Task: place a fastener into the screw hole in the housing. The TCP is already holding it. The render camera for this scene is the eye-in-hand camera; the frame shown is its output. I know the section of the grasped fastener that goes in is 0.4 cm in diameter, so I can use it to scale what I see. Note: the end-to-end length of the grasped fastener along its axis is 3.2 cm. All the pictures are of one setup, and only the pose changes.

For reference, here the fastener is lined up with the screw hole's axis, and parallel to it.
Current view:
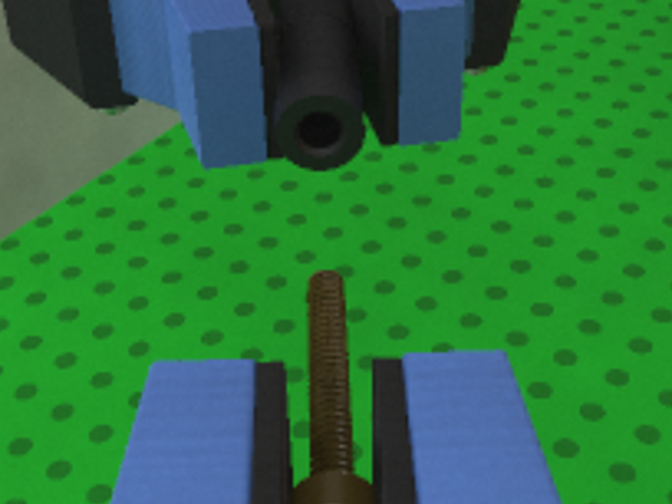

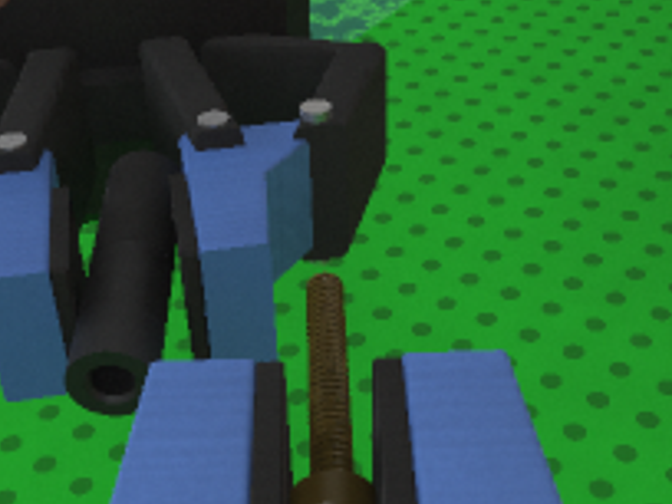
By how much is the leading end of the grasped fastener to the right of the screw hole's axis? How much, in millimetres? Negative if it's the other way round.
22.8

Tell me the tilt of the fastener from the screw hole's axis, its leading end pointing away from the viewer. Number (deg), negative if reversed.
0.8
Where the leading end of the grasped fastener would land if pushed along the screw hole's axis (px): (323, 254)
